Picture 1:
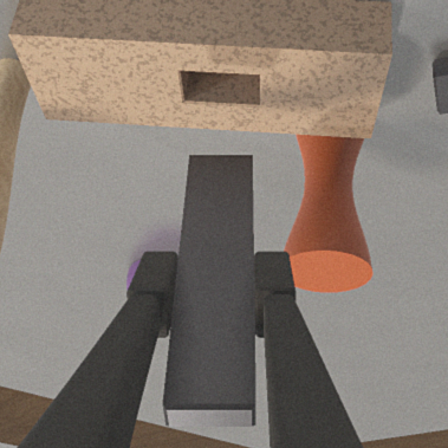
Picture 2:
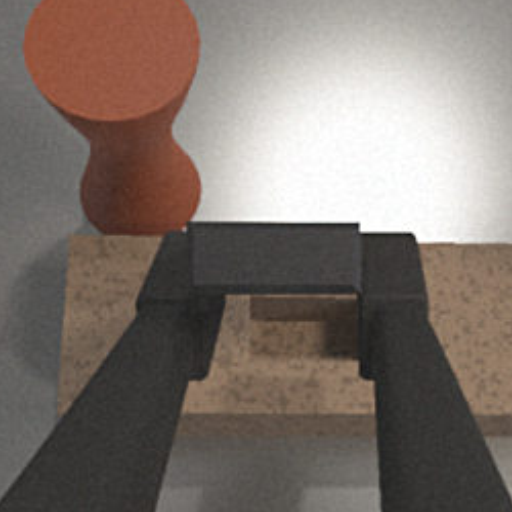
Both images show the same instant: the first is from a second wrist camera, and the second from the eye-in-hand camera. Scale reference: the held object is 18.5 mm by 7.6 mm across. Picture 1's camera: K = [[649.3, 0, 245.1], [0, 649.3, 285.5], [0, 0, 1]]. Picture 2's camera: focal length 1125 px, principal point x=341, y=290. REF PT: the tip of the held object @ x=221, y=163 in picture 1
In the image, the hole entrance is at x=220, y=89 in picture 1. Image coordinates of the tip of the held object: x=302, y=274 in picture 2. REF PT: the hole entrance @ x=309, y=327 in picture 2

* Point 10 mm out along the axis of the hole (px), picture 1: x=217, y=115
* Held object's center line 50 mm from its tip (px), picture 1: x=216, y=283
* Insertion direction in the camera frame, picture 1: [0.08, -0.90, 0.42]
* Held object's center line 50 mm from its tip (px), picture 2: x=289, y=266
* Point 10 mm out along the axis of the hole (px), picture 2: x=312, y=311
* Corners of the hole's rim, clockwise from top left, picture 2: x=250, y=295, x=367, y=296, x=369, y=359, x=249, y=358
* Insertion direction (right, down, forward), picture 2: [-0.08, 0.34, 0.94]
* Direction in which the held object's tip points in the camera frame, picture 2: [0.00, 0.01, 1.00]
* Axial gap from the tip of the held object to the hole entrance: 27.0 mm
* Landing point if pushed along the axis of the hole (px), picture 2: x=295, y=320
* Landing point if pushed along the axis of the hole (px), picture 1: x=230, y=93
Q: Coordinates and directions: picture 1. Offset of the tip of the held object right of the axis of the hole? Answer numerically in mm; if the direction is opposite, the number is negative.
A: +3.0
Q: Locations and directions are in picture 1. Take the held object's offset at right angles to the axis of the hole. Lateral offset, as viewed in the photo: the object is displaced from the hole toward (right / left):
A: Right
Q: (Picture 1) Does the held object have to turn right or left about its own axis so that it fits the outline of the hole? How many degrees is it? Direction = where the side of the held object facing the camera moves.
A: 0.0 degrees
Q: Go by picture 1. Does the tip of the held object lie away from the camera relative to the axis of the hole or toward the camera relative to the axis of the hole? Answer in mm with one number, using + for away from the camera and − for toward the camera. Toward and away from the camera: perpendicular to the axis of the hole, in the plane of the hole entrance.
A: +1.0
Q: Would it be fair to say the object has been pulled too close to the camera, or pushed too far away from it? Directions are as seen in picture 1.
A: pushed
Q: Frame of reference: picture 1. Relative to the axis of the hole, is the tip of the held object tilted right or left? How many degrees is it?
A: Left, 2.3 degrees
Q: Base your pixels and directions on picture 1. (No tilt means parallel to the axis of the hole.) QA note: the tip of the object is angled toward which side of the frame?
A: Left
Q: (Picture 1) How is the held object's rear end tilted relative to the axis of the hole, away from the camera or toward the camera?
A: Toward
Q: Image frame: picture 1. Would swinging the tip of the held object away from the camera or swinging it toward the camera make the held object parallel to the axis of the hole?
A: Toward
